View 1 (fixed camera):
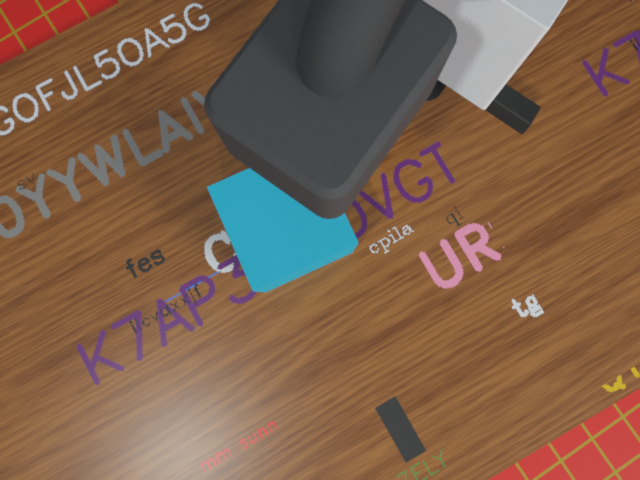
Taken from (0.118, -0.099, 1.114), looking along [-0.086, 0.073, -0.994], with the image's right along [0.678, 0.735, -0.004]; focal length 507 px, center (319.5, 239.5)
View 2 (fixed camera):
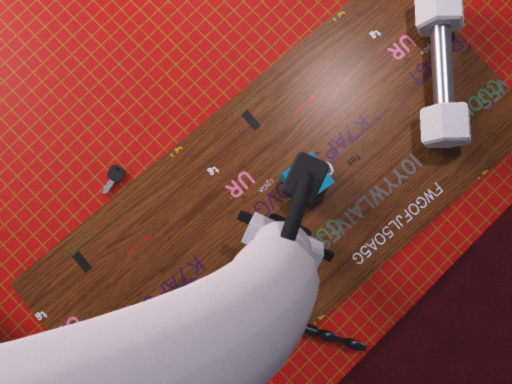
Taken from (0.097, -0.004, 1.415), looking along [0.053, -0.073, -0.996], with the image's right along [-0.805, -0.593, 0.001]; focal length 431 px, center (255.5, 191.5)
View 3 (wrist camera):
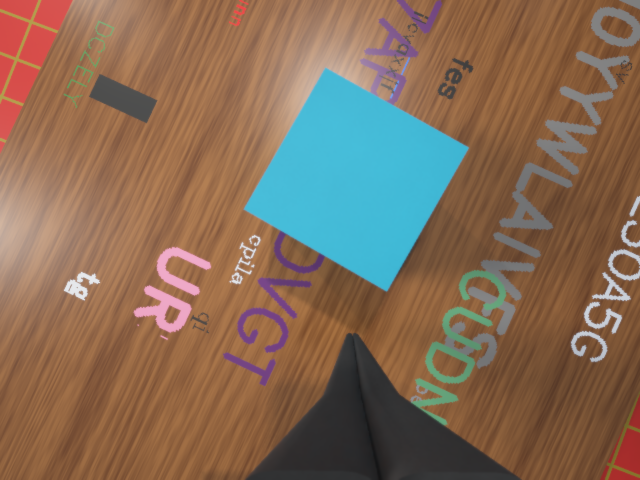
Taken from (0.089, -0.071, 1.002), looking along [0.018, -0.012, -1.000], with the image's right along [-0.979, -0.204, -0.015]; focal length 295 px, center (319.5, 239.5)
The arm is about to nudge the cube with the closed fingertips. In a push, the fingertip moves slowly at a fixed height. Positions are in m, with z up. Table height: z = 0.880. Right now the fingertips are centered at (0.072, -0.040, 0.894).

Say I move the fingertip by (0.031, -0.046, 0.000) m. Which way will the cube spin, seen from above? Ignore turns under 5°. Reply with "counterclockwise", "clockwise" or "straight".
clockwise

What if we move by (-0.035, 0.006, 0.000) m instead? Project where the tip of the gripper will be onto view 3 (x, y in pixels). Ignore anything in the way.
(445, 372)
